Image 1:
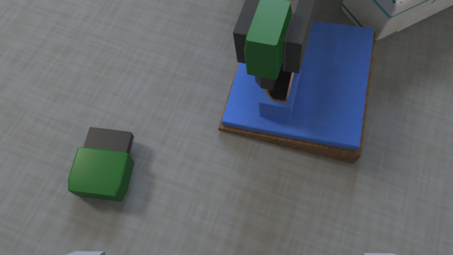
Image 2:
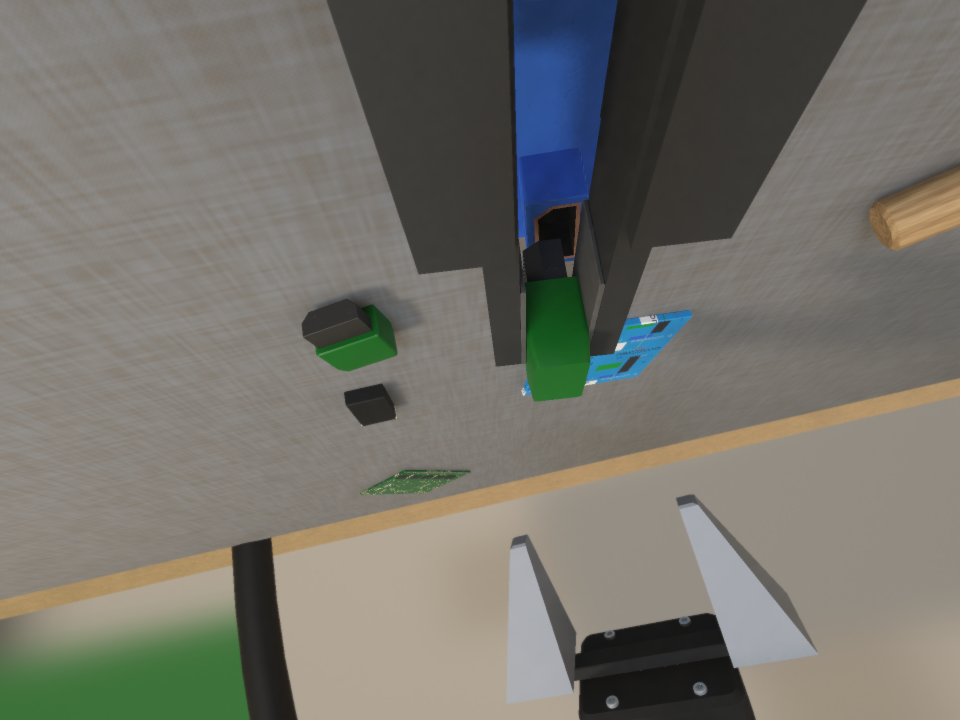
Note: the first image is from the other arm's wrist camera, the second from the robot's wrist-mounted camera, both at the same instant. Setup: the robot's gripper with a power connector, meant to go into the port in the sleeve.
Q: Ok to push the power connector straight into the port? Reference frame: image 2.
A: Not yet. Roll the power connector 2.7° anticlockwise, as seen from its back end. Shift the power connector 5.9 mm to the right. Then slide it straight in.
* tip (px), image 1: (268, 70)
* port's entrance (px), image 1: (280, 80)
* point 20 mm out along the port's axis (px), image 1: (280, 57)
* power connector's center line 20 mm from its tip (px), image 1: (268, 44)
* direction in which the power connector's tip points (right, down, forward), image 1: [0.11, 0.43, 0.90]
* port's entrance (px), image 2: (556, 234)
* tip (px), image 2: (540, 264)
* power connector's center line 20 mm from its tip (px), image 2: (550, 327)
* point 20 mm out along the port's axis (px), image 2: (567, 295)
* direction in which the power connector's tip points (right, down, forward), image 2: [-0.09, -0.91, 0.40]
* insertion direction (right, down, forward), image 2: [-0.08, -0.91, 0.40]
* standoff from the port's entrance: 8.8 mm
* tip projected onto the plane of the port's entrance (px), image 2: (536, 238)
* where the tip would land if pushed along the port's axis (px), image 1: (269, 79)
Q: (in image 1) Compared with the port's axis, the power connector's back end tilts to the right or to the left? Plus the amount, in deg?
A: 0.5° right
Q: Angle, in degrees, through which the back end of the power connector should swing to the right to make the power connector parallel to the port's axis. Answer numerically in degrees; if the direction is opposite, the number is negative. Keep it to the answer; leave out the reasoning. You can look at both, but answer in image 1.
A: -0.5
